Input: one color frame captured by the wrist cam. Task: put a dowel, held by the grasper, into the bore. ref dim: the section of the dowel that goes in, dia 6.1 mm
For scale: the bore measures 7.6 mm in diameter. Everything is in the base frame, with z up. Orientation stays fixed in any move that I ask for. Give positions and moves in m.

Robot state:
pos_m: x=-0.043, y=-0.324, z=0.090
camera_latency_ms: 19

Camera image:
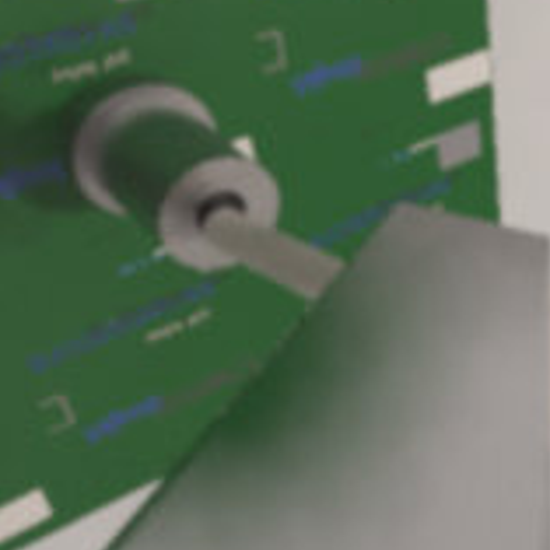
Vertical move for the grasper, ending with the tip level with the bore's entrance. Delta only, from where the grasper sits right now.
x=0.000, y=0.000, z=-0.003
